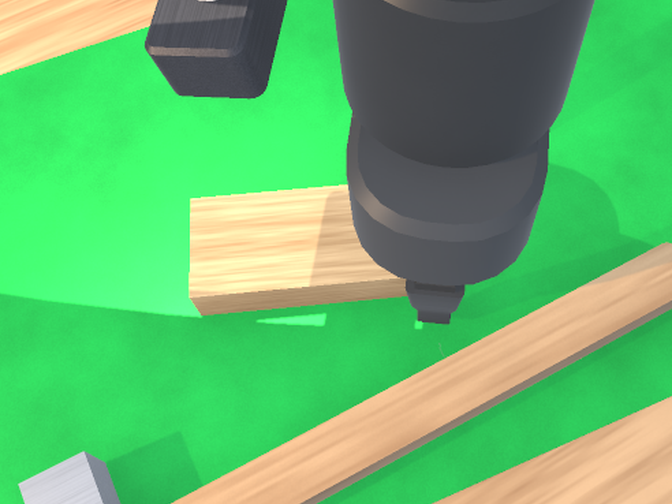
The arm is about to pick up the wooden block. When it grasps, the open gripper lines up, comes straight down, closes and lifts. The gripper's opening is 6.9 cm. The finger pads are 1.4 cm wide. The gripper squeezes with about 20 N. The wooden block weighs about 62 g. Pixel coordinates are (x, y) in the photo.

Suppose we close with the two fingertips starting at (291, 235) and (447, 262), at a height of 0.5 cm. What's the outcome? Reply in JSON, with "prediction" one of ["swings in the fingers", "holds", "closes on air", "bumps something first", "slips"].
{"prediction": "bumps something first"}
